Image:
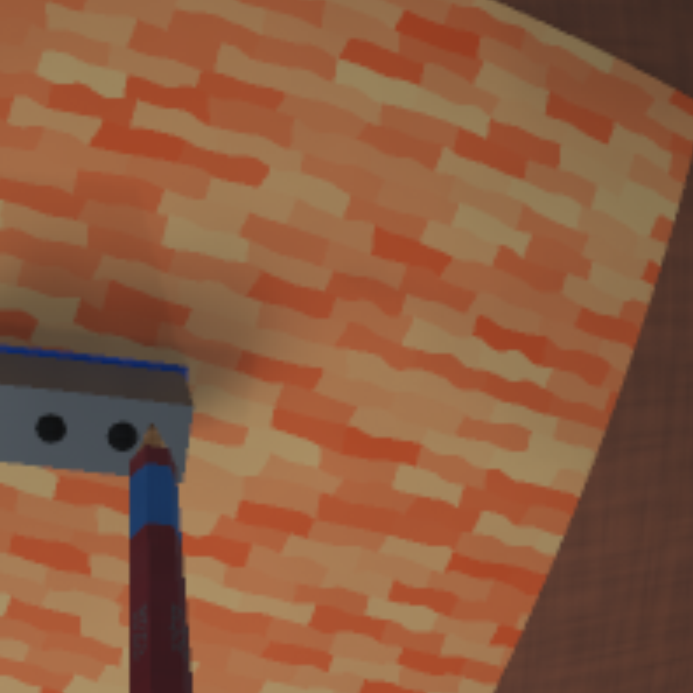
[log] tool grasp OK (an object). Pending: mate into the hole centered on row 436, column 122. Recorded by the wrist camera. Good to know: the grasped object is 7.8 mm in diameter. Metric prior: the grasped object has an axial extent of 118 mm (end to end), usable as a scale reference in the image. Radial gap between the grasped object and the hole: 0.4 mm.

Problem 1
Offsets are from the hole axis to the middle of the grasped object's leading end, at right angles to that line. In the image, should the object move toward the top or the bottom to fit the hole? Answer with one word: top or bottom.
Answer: bottom

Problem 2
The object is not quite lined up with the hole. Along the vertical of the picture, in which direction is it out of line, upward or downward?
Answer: Upward

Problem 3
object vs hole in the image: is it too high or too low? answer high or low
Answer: high

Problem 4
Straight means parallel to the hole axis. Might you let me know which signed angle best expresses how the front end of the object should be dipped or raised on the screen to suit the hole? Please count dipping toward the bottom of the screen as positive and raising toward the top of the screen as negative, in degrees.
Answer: +15°

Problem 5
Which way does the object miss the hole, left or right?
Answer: right

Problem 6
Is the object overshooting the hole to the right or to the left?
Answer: right
